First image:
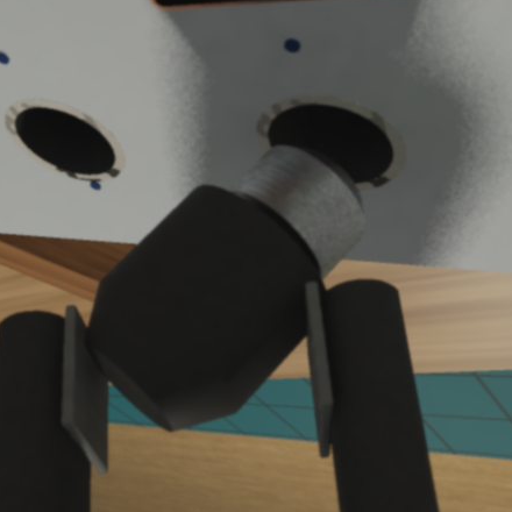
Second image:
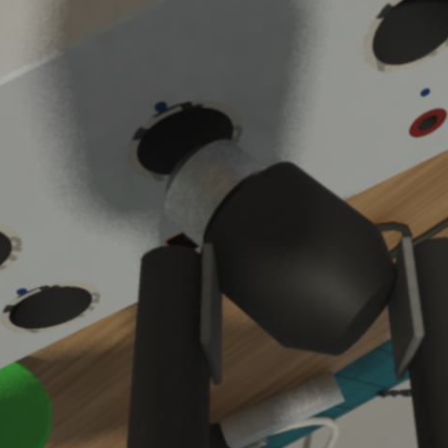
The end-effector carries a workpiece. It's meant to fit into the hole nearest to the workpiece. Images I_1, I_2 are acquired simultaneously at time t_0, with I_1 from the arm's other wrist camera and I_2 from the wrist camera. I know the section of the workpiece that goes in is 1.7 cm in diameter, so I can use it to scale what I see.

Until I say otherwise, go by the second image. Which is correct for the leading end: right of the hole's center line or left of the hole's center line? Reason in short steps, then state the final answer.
Leading end at (192, 173), hole at (186, 142)
Gap along the axis ≈ 6.3 mm
Pushed straight in, it lands at (180, 146)
Its miss has a component of 6.2 px left
Scale that way ≈ 5.78 px/mm
Offset = 6.2 / 5.78 = 1.1 mm
=> left
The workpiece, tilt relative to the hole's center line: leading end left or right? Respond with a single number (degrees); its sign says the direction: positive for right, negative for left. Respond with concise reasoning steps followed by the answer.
Leading end at (192, 173)
30 mm back along its center line: (325, 282)
If it were straight, that would be at (255, 327)
The difference has a component of 83.4 px right
At about 6.57 px/mm, that's 83.4 / 6.57 = 12.7 mm
Its back end leans asin(12.7 / 30) = 25° that way, so its leading end points left
=> -25
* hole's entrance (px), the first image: (329, 146)
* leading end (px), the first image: (326, 182)
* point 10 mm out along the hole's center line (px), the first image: (311, 205)
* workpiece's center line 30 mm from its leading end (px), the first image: (173, 340)
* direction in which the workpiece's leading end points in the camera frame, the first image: [0.68, -0.68, 0.26]
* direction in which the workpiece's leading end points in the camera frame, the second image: [-0.73, -0.58, 0.35]
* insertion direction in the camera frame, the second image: [-0.37, -0.80, 0.47]
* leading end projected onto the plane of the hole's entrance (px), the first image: (336, 145)
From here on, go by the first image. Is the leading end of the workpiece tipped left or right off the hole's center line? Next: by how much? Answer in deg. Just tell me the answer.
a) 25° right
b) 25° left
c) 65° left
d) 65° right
a
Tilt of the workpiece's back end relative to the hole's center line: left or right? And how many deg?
left, 25°
